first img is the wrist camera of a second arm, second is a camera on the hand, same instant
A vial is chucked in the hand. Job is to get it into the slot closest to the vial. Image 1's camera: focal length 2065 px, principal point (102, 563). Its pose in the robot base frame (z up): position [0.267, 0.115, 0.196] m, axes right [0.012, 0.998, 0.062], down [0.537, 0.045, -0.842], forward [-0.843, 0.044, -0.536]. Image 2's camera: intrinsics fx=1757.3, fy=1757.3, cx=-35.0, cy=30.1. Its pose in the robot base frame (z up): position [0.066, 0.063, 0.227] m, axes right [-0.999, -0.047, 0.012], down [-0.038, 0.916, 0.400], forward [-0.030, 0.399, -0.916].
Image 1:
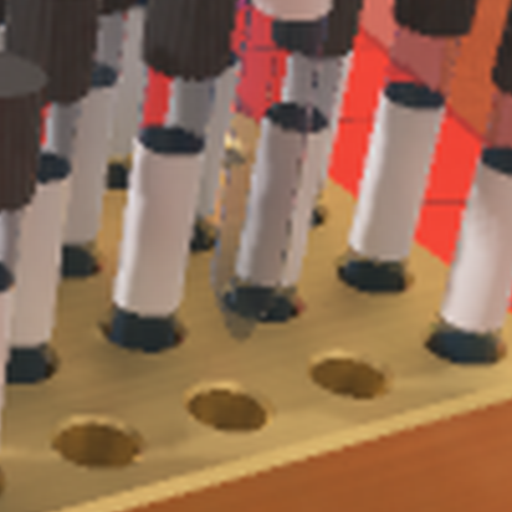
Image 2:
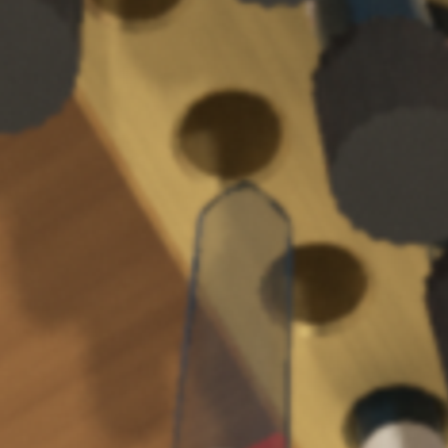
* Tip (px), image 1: (238, 336)
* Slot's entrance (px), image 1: (229, 406)
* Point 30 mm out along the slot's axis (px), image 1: (268, 196)
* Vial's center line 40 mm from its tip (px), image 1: (282, 49)
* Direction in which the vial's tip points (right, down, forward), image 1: [-0.08, 0.73, 0.68]
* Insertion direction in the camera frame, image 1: [-0.12, 0.79, 0.61]
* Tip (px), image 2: (246, 190)
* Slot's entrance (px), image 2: (231, 139)
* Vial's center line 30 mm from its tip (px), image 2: (235, 374)
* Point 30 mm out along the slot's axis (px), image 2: (249, 319)
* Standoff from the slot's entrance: 10 mm
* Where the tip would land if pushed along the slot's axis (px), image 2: (240, 137)
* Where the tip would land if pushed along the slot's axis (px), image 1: (225, 402)

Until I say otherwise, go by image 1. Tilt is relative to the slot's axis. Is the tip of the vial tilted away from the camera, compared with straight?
Yes

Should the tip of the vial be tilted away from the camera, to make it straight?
No

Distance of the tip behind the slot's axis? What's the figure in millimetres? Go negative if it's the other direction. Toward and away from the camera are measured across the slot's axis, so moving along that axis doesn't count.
1

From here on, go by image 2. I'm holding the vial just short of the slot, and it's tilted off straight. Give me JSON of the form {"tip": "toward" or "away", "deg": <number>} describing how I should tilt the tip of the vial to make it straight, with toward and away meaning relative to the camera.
{"tip": "toward", "deg": 3}
